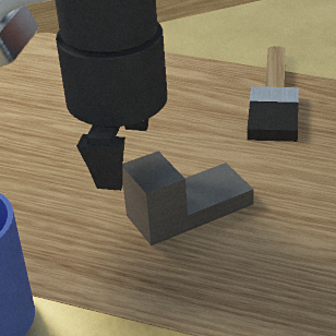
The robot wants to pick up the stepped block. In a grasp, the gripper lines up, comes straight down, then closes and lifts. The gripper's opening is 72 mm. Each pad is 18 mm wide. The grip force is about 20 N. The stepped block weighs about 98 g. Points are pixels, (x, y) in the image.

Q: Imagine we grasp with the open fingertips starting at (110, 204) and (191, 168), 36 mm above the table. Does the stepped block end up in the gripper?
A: Yes.
